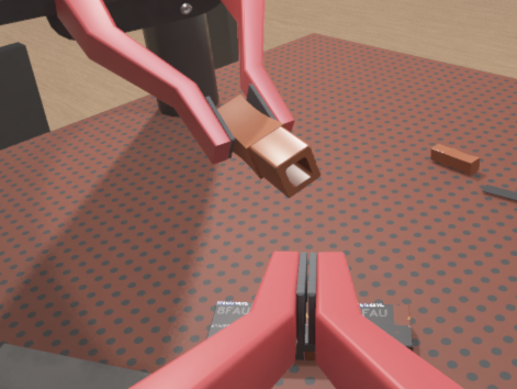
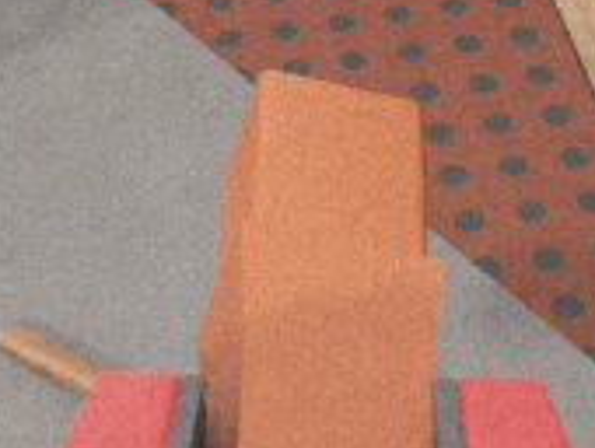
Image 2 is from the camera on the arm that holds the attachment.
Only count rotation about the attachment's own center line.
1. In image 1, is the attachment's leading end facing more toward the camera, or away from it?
Toward
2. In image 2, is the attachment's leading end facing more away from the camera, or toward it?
Away
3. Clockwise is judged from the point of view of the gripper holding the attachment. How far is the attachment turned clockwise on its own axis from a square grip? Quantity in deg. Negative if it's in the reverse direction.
17
